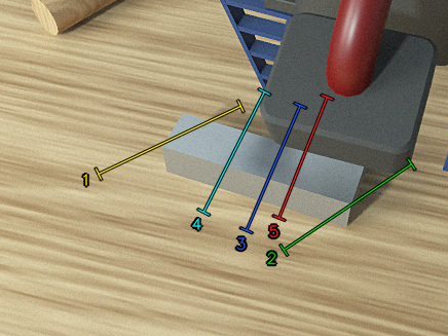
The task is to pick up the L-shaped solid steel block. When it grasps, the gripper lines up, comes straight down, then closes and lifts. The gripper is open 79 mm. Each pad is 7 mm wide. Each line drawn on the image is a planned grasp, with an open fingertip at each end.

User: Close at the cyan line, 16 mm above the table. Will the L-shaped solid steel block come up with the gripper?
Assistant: Yes
